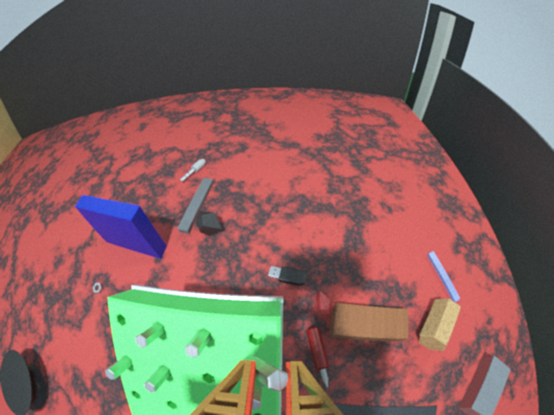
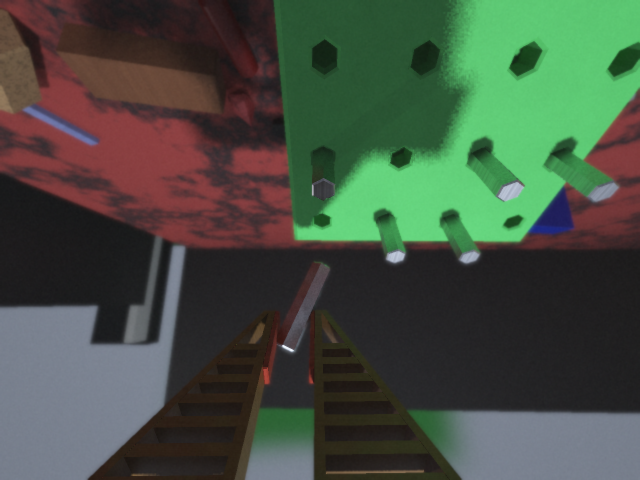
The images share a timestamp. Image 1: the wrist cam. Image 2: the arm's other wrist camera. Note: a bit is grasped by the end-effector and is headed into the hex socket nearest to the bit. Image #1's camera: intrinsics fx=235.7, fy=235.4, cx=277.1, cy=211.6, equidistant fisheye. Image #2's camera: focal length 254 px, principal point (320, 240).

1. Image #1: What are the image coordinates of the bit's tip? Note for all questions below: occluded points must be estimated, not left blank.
(250, 362)
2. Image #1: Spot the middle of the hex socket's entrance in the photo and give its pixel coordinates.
(255, 339)
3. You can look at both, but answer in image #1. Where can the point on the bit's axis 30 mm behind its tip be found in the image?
(278, 380)
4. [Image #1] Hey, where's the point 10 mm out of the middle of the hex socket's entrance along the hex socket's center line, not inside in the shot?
(253, 347)
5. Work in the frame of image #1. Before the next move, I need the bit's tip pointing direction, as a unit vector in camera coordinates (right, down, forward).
[-0.40, 0.37, 0.84]
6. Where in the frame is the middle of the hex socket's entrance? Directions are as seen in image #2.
(322, 221)
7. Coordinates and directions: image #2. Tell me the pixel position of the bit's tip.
(322, 266)
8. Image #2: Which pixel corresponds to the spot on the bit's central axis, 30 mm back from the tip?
(285, 345)
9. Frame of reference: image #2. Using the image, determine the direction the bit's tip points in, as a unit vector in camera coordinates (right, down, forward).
[0.40, -0.81, 0.43]
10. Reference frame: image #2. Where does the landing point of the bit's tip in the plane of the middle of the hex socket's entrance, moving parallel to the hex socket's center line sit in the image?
(322, 221)
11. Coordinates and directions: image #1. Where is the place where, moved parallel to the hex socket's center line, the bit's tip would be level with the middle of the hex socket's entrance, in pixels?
(255, 339)
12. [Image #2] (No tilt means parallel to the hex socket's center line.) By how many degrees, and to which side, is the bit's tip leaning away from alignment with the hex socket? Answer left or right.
24 degrees, right
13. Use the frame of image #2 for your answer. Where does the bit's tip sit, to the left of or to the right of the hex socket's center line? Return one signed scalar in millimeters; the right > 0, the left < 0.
0.0
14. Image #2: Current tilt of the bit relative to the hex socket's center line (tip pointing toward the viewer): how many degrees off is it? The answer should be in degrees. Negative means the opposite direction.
18
